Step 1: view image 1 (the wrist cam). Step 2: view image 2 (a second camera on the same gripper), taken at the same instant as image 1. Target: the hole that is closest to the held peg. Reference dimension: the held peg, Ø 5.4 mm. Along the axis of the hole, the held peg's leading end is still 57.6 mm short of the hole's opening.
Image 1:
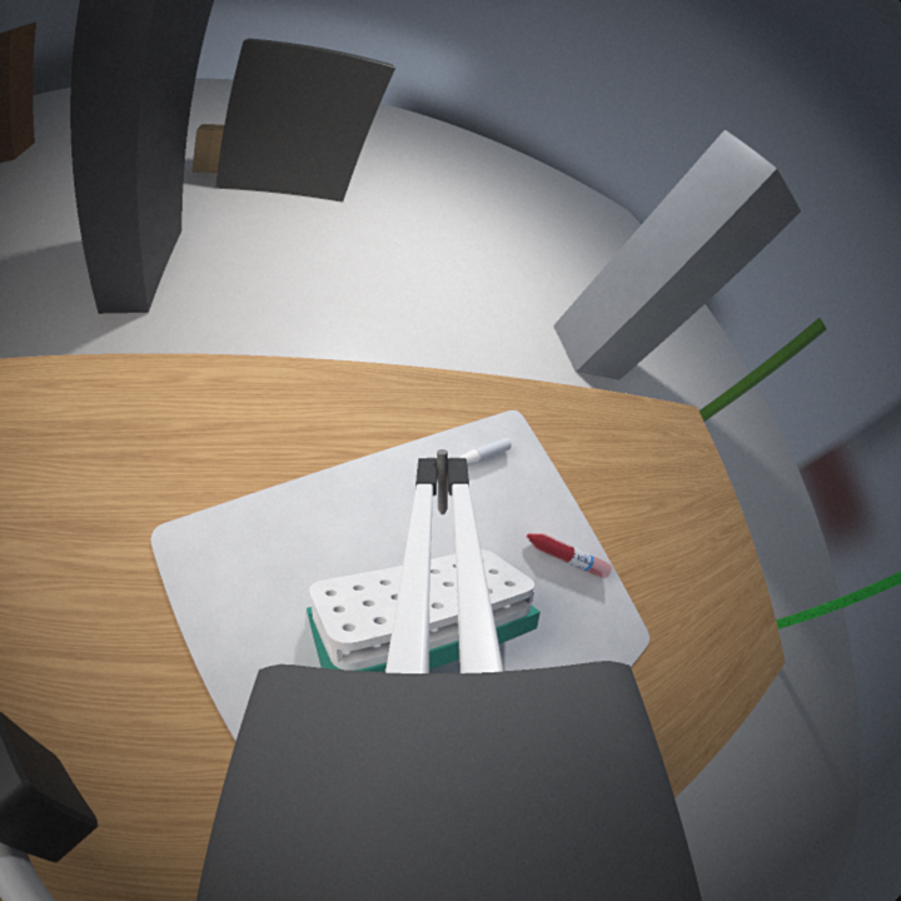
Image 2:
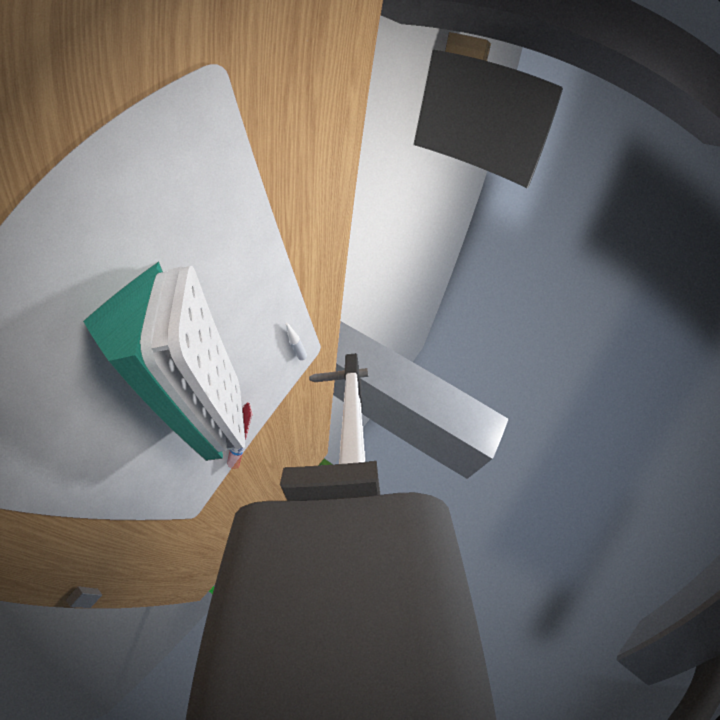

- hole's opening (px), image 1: [437, 605]
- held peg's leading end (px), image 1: [442, 513]
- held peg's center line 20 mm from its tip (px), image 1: [442, 480]
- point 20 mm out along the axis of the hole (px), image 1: [438, 576]
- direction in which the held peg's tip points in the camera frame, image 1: [0.00, 0.89, 0.45]
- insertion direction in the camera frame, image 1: [-0.05, 0.97, 0.22]
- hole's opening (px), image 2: [218, 394]
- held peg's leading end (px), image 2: [309, 378]
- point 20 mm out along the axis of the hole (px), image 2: [249, 389]
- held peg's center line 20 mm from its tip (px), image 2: [341, 375]
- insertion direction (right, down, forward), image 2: [-0.96, 0.17, -0.21]
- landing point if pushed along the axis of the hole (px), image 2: [218, 394]
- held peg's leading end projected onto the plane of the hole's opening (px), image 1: [438, 604]
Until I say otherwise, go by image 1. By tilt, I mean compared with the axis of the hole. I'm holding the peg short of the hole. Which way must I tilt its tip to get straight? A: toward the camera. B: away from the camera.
A
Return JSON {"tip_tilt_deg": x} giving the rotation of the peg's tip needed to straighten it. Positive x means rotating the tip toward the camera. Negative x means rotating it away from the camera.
{"tip_tilt_deg": 14}
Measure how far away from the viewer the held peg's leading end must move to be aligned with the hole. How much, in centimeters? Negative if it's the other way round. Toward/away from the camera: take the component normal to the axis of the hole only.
-0.07
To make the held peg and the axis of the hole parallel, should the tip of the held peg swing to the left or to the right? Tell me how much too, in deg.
3 deg left
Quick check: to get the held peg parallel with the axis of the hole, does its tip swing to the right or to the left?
left
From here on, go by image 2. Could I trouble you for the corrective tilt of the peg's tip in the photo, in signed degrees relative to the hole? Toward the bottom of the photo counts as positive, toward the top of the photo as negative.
+4°
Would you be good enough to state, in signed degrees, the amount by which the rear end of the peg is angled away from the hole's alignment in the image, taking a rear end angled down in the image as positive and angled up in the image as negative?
+4°
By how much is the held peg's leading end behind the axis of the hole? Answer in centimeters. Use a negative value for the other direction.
0.08
